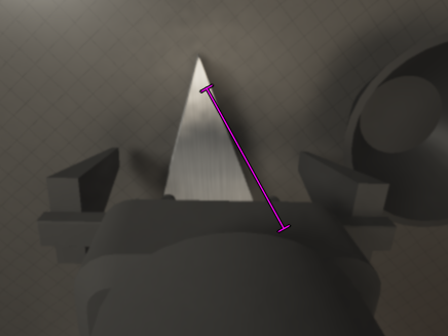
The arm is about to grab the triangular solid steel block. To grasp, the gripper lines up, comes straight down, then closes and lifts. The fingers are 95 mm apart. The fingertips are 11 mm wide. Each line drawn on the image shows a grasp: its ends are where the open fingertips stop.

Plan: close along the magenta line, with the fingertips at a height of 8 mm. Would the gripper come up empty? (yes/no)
yes
